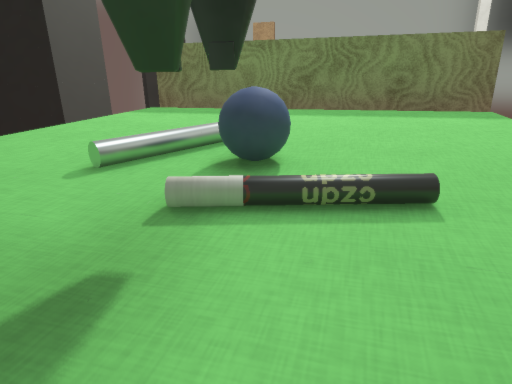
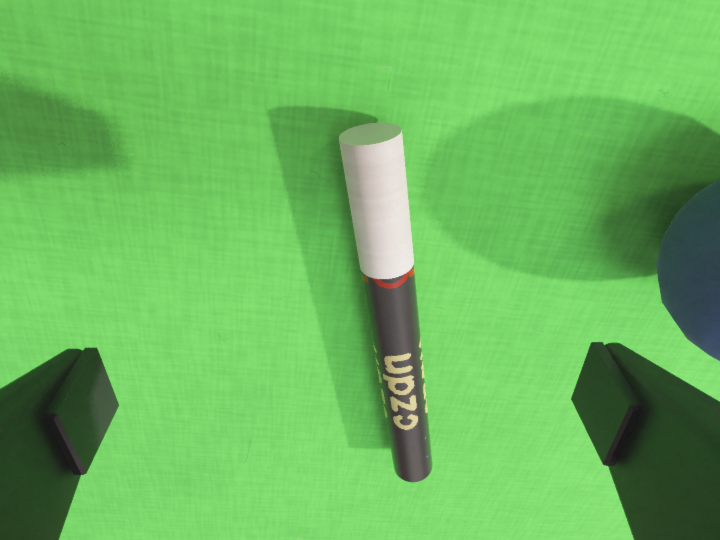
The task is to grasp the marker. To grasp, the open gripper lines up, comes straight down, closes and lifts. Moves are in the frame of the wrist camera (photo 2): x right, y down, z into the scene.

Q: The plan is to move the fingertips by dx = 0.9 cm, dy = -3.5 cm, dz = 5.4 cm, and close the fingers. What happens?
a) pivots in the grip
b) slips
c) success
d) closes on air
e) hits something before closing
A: c

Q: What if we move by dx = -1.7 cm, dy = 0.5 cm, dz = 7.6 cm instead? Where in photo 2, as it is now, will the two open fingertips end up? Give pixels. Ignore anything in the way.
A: (173, 343) and (427, 340)
